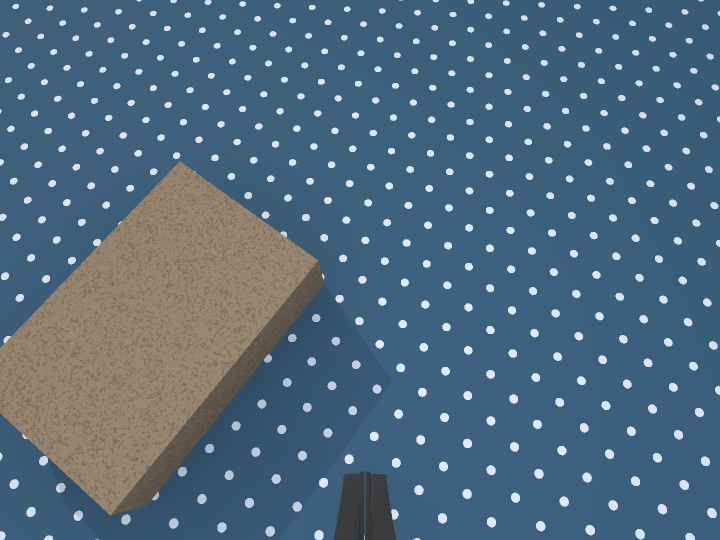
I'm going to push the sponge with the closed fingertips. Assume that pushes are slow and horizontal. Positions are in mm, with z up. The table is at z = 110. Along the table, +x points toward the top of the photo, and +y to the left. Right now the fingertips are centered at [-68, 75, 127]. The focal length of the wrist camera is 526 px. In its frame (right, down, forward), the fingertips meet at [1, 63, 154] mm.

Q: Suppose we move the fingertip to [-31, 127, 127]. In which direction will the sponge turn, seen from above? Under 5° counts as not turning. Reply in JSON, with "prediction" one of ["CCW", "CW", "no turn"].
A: {"prediction": "no turn"}
